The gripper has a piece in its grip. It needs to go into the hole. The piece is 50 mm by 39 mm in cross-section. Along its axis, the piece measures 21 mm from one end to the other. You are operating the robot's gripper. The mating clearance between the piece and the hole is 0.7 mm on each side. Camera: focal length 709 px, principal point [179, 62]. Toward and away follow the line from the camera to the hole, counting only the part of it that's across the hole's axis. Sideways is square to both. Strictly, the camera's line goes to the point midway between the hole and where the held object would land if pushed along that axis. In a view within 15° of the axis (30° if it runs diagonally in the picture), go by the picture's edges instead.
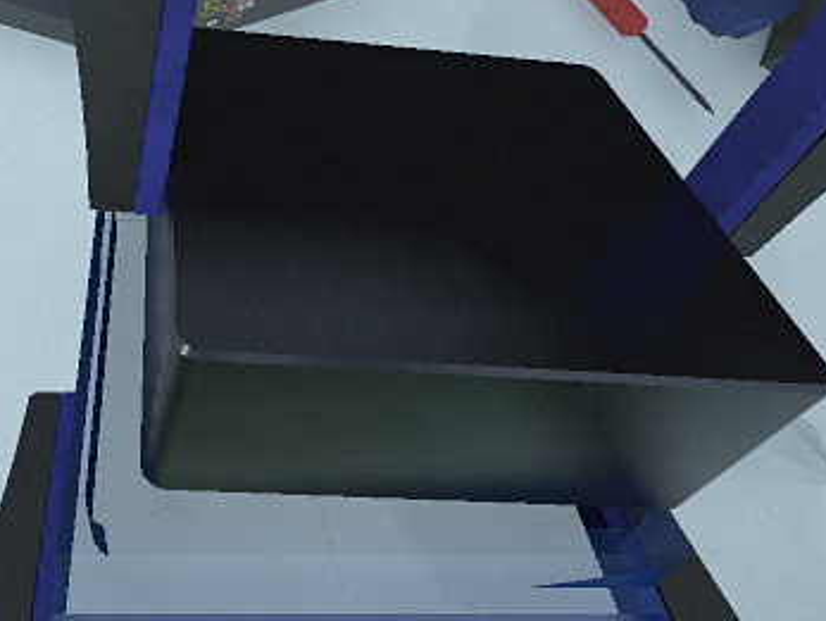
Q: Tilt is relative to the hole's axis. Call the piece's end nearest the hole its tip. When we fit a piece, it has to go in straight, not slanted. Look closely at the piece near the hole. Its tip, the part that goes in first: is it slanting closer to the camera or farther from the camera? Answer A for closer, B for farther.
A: A
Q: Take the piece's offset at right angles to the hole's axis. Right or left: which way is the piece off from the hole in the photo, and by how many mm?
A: Right, 3.7 mm
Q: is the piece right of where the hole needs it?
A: yes
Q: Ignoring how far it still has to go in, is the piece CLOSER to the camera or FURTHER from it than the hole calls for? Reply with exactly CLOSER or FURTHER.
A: FURTHER
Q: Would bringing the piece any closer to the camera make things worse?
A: No
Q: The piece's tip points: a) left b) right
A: a
